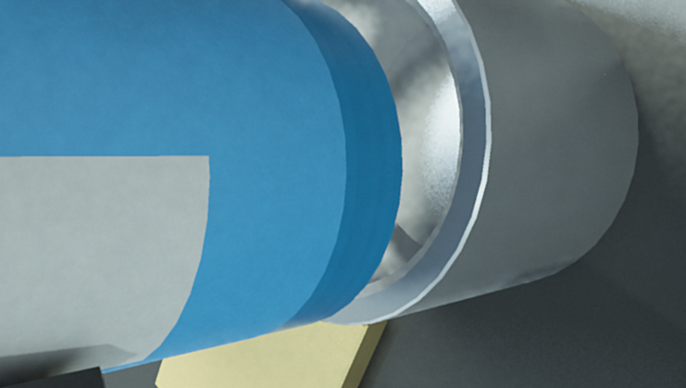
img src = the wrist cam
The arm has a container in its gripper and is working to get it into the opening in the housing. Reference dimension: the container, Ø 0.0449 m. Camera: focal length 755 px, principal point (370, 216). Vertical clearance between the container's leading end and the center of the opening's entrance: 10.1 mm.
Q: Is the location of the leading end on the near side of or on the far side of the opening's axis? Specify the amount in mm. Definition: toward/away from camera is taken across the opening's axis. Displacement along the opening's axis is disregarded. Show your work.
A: Leading end at (287, 163), opening at (325, 135)
Gap along the axis ≈ 10.1 mm
Pushed straight in, it lands at (337, 162)
Its miss has a component of 11.6 px to the near side
Scale that way ≈ 4.79 px/mm
Offset = 11.6 / 4.79 = 2.4 mm
Answer: near side, 2.4 mm

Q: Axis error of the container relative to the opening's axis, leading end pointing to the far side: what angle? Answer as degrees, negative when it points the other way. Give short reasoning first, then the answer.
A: If it were straight, the container would be seen about 47° from end-on
It's seen about 48° from end-on
Its tail end leans 48 - 47 = 1° to the far side, so its leading end points to the near side
Answer: -1

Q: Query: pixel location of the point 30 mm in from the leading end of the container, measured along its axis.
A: (82, 165)

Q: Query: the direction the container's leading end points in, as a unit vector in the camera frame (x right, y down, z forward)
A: [0.66, -0.06, 0.75]

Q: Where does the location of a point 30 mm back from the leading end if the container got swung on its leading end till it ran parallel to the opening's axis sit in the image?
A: (83, 166)

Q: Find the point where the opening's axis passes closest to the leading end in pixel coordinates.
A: (275, 134)
